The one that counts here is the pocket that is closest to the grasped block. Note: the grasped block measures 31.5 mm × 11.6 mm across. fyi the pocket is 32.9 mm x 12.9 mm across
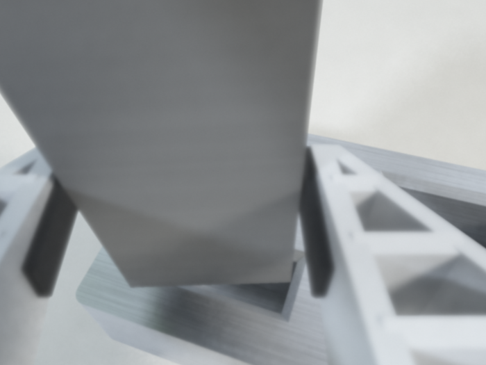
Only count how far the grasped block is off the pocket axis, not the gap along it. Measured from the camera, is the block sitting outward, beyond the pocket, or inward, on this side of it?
Inward

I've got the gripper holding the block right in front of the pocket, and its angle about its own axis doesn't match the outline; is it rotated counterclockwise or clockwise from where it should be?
It's rotated 20° counterclockwise from where it should be.

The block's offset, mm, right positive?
-1.7 mm

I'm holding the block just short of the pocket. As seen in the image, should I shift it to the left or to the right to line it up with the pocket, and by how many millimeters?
To the right, 1.7 mm
